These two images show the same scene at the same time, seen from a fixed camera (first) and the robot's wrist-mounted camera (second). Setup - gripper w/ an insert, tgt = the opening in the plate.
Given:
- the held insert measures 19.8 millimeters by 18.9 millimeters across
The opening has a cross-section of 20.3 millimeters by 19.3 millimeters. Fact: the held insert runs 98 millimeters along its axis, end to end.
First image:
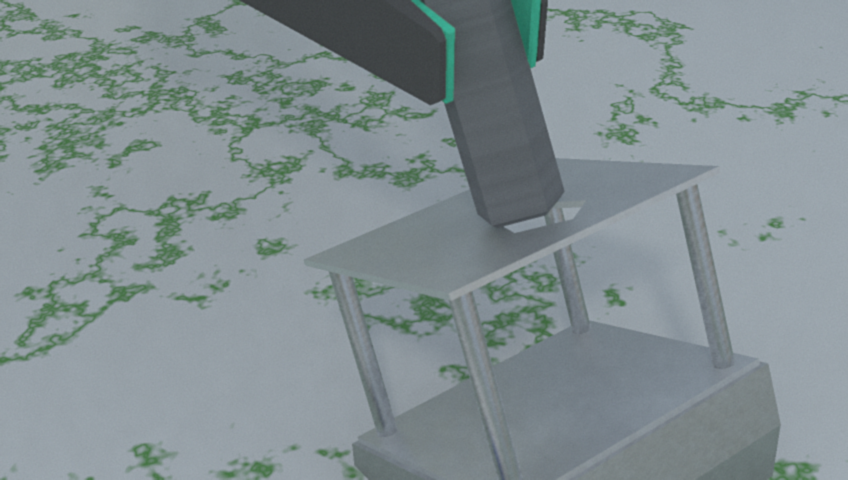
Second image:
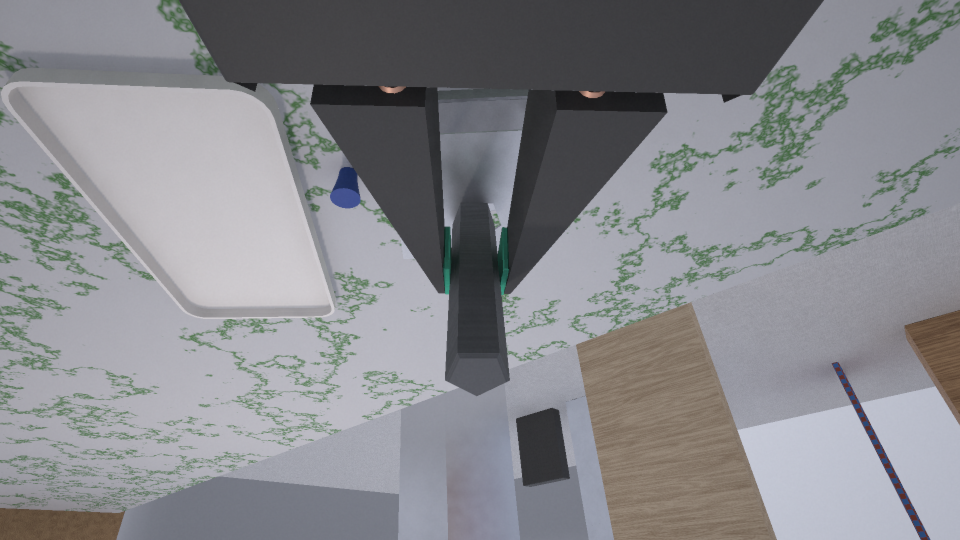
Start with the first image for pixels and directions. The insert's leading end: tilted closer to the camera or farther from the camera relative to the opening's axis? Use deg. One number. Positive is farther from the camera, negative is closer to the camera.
1

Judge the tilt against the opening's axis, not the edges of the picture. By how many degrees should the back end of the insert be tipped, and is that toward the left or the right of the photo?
2°, toward the right.

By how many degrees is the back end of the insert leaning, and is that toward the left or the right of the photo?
2°, toward the left.

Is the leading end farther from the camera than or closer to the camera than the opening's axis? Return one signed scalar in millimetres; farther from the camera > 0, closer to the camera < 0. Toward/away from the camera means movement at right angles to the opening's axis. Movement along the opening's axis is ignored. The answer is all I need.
0.4

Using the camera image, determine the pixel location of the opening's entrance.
(541, 215)

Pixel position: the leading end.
(521, 211)

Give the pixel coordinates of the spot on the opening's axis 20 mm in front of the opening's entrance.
(519, 127)

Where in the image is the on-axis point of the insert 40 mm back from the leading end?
(470, 34)

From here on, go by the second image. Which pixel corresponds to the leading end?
(473, 217)

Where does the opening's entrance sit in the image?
(480, 220)

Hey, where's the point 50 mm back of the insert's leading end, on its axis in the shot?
(475, 280)

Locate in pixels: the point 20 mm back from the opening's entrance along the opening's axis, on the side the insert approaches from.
(483, 242)

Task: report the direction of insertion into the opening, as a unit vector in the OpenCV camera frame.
[-0.06, -0.57, 0.82]

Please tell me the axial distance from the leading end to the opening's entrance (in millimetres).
1.7 mm

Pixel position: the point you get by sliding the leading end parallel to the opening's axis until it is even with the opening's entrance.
(473, 216)

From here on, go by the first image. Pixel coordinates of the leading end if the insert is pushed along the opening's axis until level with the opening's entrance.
(523, 219)
